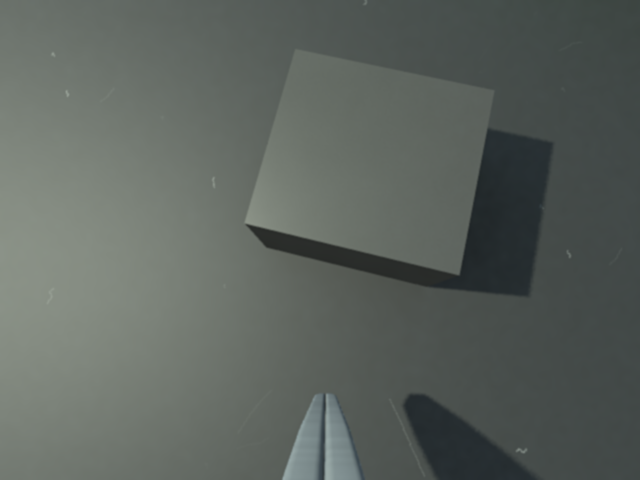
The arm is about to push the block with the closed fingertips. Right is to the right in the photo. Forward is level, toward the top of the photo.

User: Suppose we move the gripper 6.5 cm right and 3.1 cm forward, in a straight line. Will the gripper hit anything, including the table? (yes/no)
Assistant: no
